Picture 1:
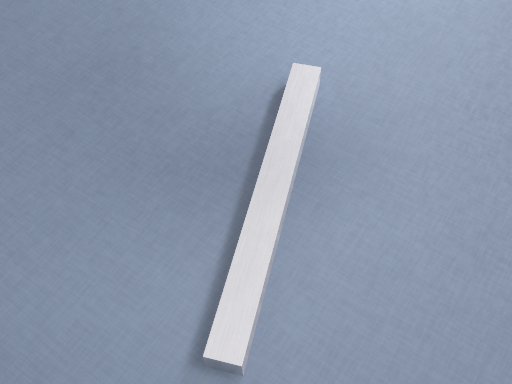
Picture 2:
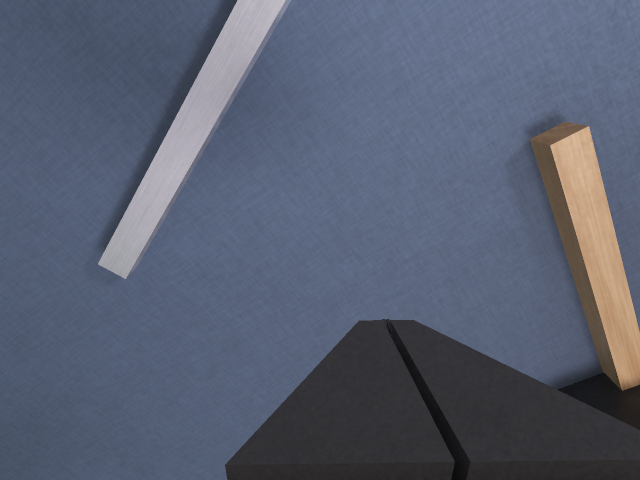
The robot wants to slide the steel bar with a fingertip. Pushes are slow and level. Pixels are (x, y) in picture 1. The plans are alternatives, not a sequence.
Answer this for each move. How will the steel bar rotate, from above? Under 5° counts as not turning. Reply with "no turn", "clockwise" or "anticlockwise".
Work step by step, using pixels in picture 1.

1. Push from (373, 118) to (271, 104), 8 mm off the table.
Center of mass: (271, 195)
Looking along the push, its line passes 73 mm right of the center of mass.
Pushing on the right turns it counterclockwise.
Answer: anticlockwise

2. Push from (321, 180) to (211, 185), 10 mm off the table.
Center of mass: (271, 195)
Looking along the push, its line passes 8 mm right of the center of mass.
Pushing on the right turns it counterclockwise.
Answer: anticlockwise
